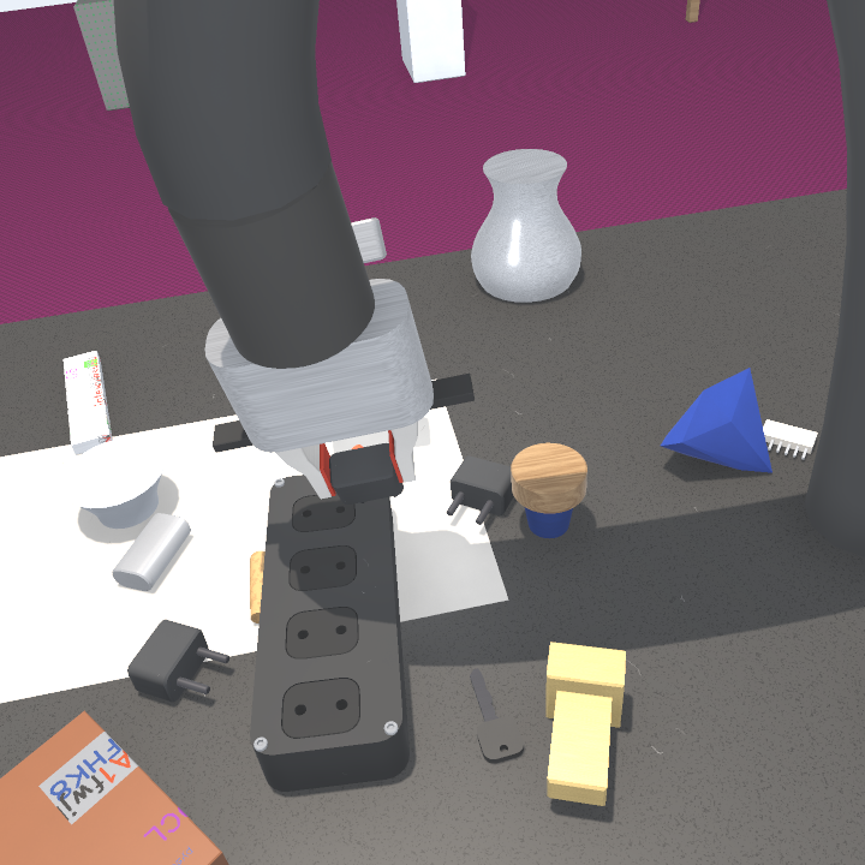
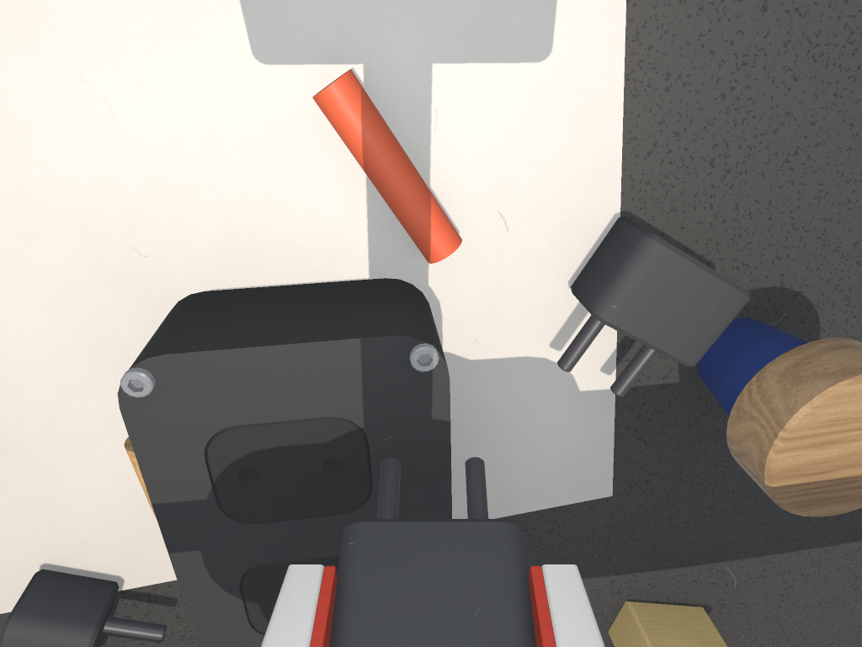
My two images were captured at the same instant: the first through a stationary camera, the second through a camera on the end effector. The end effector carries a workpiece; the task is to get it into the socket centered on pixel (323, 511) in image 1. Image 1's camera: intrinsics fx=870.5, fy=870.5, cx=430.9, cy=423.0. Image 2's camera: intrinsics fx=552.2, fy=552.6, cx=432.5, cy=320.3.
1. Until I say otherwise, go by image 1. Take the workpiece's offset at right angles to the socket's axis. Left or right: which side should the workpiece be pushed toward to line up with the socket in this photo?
left
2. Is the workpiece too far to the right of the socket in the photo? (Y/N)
Y
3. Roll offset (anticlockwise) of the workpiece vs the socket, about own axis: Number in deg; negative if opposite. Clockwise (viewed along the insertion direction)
0
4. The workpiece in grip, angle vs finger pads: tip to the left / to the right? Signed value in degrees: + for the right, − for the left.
0
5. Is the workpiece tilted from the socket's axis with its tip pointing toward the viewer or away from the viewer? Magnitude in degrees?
Away, 19°
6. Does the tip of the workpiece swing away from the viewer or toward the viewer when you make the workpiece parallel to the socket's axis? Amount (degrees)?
Toward, 19°
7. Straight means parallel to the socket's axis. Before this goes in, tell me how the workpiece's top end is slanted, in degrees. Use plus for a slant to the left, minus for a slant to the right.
+10°
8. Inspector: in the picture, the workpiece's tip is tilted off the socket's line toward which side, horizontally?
Right
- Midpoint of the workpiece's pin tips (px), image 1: (379, 497)
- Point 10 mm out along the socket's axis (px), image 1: (320, 499)
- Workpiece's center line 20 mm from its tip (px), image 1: (370, 482)
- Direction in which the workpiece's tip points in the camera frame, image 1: [0.17, 0.49, 0.86]
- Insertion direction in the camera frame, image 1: [0.08, 0.77, 0.64]
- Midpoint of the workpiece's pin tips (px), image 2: (432, 460)
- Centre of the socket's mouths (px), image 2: (291, 472)
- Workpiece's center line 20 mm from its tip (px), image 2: (432, 549)
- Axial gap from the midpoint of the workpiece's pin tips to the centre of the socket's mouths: 0.4 cm
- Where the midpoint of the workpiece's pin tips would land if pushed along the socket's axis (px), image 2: (430, 450)
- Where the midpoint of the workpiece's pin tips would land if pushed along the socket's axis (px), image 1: (379, 501)
